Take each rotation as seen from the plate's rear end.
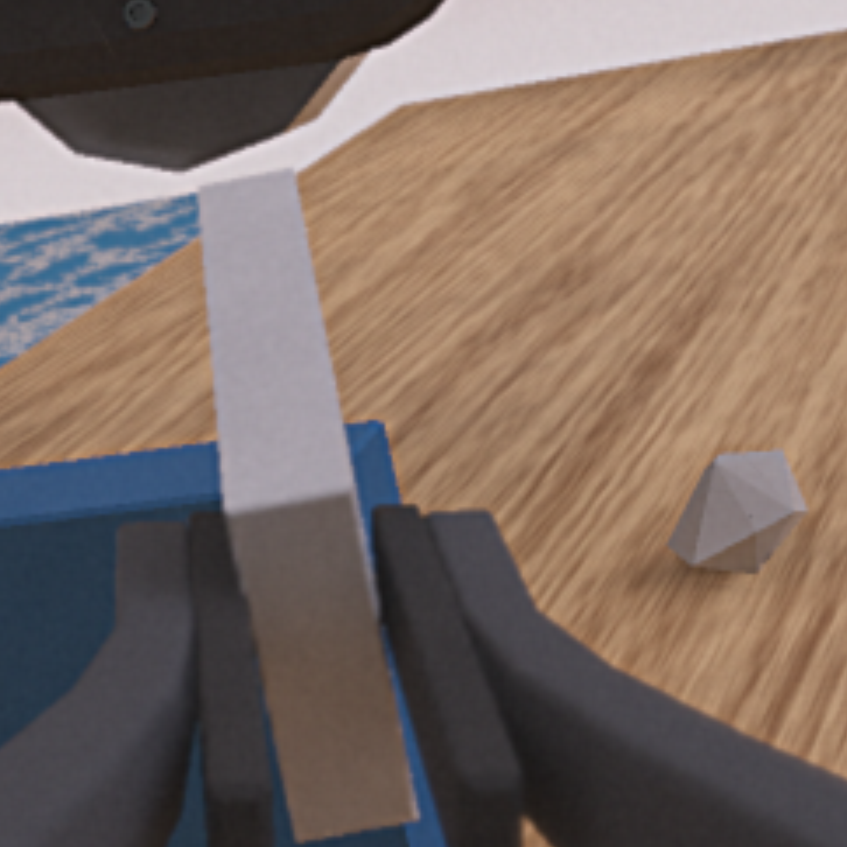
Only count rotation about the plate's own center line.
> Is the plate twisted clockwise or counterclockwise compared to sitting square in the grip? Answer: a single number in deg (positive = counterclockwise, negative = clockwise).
+10

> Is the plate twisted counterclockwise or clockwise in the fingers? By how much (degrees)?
10° counterclockwise
